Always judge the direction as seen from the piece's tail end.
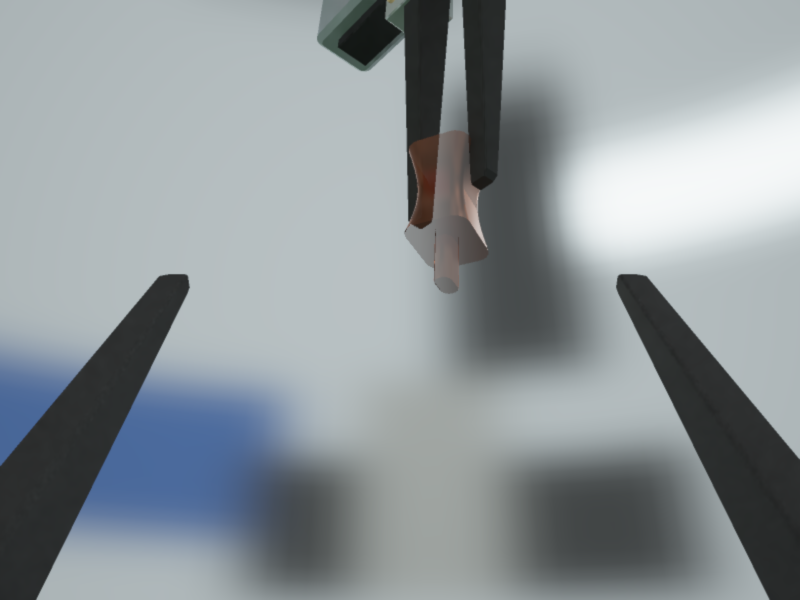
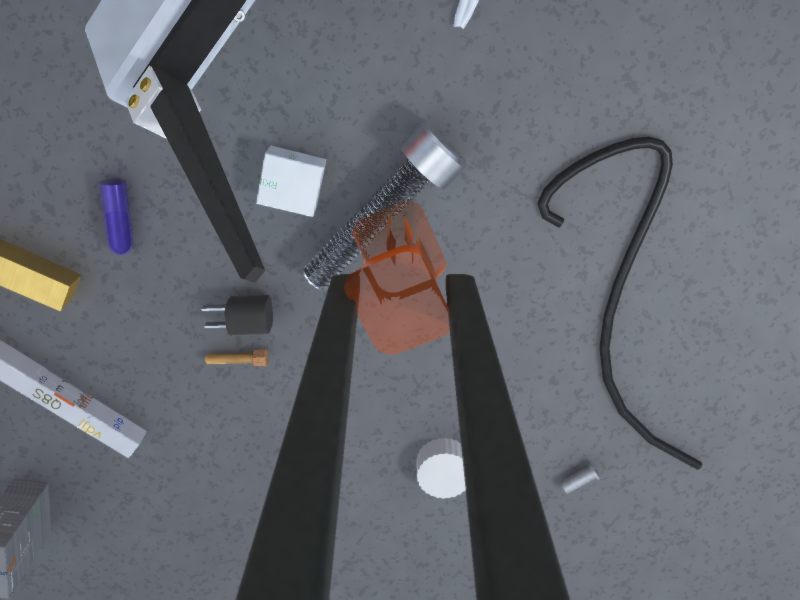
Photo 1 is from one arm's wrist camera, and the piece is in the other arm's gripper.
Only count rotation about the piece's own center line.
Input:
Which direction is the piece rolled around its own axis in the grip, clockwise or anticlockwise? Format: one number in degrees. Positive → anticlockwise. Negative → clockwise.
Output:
24
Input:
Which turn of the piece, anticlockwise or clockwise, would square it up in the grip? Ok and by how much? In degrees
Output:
clockwise, 24 degrees
